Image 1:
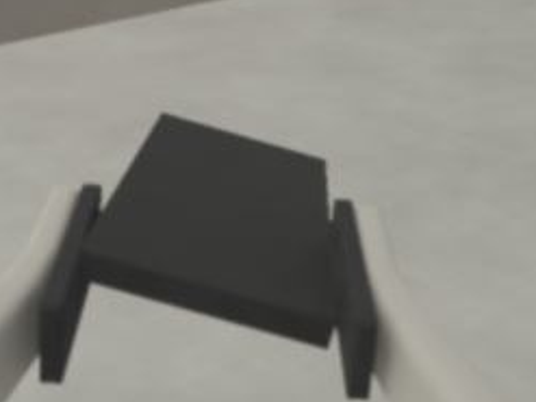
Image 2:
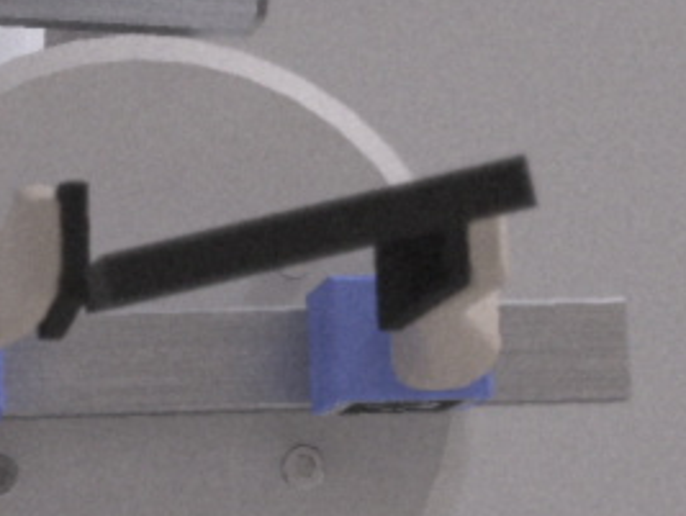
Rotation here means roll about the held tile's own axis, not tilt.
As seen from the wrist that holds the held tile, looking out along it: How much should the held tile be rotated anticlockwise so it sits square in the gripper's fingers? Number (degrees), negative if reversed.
12
